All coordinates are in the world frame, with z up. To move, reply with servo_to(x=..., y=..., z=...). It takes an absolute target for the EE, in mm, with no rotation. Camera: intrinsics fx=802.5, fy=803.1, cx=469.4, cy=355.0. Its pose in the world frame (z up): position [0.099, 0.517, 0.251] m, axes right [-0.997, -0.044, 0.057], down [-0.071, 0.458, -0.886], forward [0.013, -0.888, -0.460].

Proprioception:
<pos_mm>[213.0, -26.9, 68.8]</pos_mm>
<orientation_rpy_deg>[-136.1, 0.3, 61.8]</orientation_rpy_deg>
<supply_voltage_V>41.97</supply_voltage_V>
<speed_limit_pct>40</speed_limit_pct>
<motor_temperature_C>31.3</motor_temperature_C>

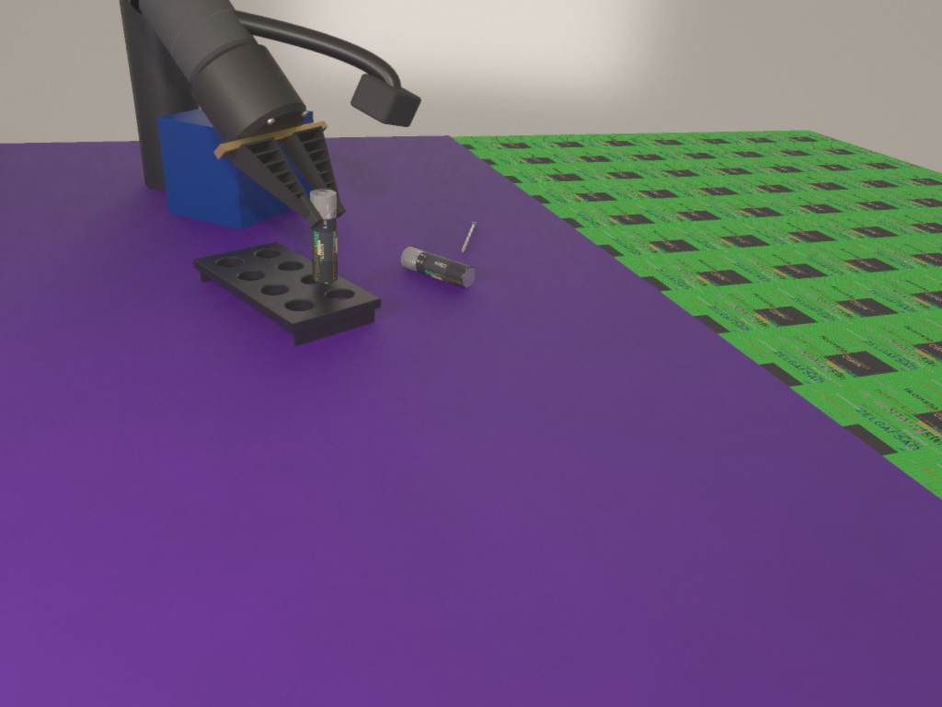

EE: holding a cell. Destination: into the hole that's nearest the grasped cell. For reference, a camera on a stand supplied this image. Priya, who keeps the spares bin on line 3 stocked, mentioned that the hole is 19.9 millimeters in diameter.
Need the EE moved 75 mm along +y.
servo_to(x=213.0, y=48.1, z=68.8)
